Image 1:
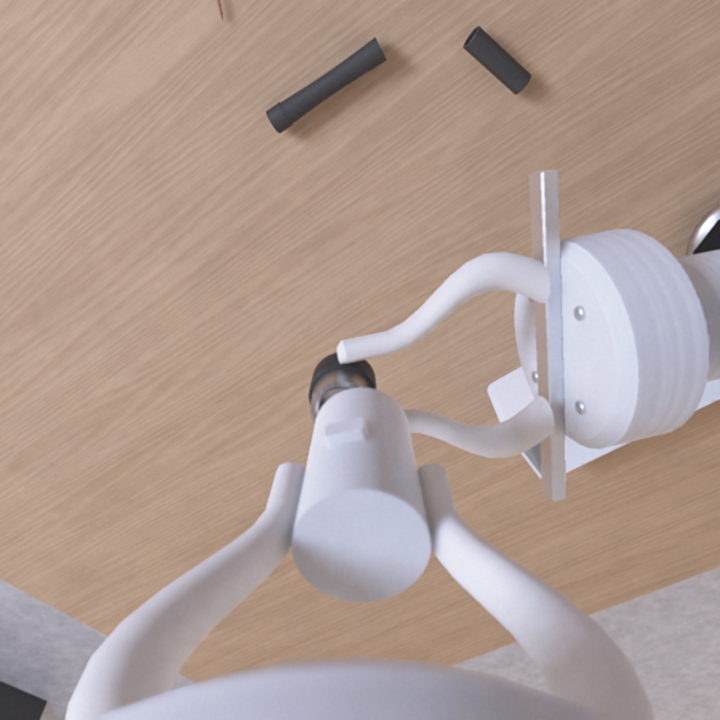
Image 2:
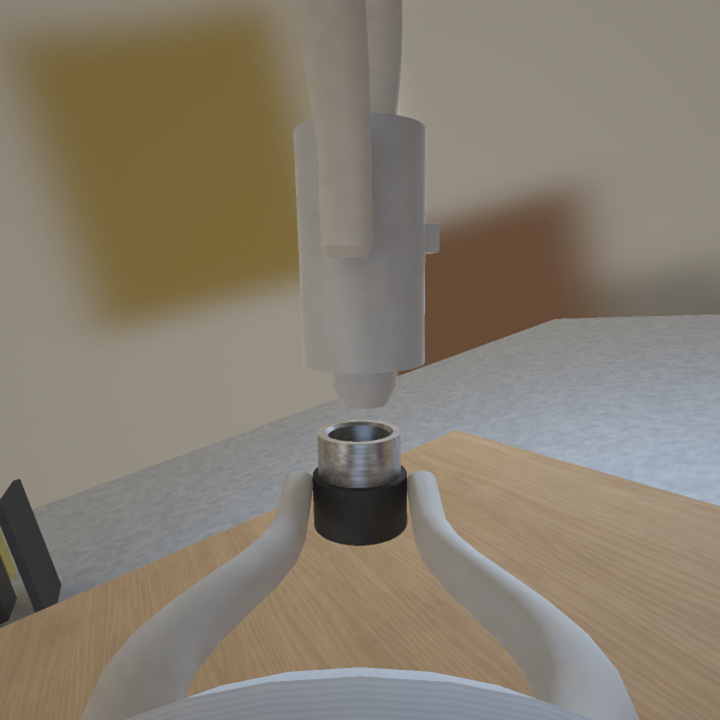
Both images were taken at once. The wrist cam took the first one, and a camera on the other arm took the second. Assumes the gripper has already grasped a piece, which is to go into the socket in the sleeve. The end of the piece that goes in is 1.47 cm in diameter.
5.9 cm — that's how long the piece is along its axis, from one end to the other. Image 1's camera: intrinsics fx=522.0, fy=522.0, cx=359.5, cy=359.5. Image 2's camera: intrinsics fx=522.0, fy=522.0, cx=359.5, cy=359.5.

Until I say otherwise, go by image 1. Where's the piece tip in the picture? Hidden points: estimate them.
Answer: (361, 415)

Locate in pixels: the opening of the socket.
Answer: (341, 410)

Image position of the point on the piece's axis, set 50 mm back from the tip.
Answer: (361, 520)

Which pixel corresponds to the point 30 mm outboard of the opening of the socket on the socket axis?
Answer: (337, 460)

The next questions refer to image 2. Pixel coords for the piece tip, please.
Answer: (364, 403)

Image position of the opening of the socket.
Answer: (358, 431)

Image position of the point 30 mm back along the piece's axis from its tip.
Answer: (362, 270)

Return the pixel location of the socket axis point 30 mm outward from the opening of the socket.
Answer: (356, 308)

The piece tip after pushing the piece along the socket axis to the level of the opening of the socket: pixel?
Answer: (365, 439)

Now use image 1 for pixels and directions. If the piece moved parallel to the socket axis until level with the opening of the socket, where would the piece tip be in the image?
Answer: (361, 403)

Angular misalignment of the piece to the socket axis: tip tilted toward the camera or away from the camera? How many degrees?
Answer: 0 degrees

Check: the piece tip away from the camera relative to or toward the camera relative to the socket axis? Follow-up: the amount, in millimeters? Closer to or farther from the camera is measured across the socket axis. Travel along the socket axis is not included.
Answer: toward, 2.9 mm

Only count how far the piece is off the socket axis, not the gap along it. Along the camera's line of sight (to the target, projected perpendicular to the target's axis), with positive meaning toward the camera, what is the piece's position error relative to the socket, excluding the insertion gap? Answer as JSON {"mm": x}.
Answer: {"mm": 2.9}

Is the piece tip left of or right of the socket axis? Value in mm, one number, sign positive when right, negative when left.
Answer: 6.5
